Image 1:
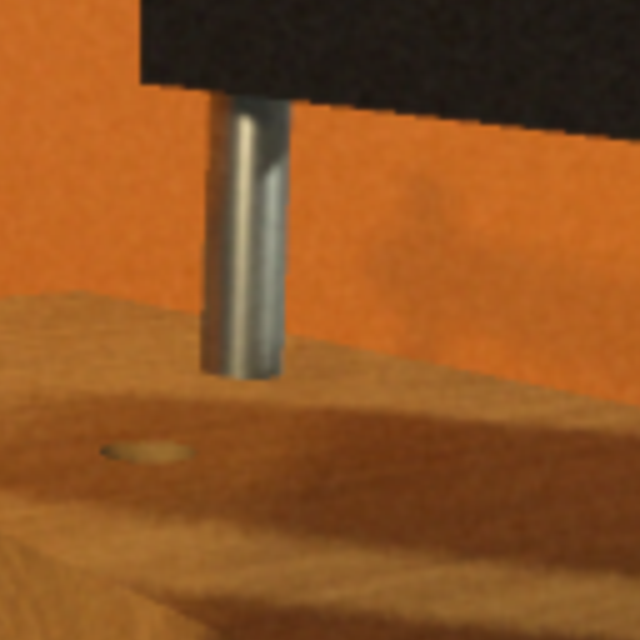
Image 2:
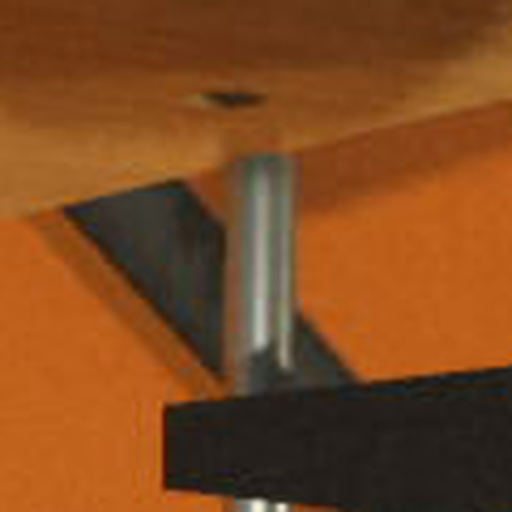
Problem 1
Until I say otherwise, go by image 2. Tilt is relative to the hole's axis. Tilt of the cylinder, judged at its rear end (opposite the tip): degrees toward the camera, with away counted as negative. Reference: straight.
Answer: 2°
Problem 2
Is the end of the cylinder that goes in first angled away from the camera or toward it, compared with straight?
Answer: away
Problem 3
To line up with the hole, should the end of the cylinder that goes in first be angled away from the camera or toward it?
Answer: toward
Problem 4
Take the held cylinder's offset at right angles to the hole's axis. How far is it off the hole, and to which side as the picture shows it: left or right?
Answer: 2.8 mm to the right
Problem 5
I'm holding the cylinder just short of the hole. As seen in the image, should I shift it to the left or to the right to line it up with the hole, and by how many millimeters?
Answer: To the left, 2.8 mm
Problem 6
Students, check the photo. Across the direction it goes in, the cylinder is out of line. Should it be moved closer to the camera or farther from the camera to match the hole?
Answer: Farther
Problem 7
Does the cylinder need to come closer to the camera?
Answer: No.
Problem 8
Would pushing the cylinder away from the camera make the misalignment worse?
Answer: No
